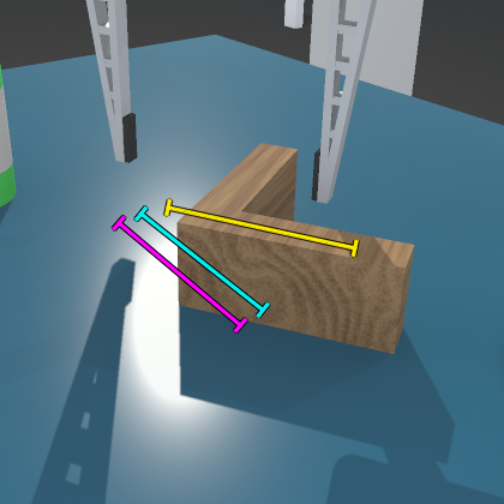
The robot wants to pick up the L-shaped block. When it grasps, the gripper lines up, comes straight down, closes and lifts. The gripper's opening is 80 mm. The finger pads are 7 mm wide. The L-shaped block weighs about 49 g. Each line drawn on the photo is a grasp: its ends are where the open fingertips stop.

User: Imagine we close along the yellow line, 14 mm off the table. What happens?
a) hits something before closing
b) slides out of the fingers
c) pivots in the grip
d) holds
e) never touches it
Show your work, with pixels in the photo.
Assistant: Open fingertips: (168, 207) and (354, 248)
Way in: clear.
The fingers overlap it by 20 mm from their tips.
Width at the pads: 16 mm
Once gripped, the pads press on it head-on.
Weight: about 49 g
Center of mass: (272, 244), 23 mm horizontally from the middle of where it's gripped
The pads can hold that.
Answer: d
